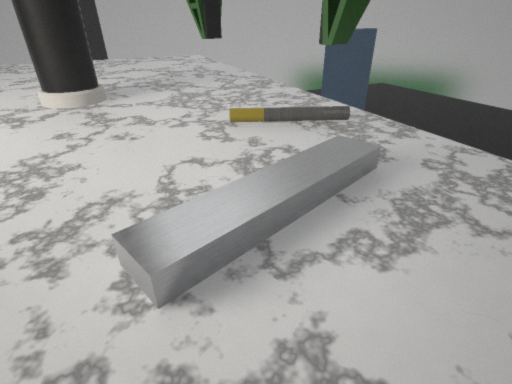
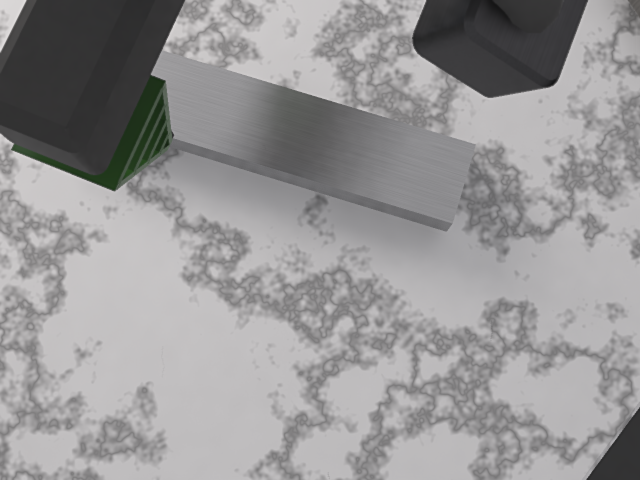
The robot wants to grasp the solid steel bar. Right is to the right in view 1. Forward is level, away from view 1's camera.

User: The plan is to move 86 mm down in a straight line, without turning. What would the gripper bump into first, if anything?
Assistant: Nothing
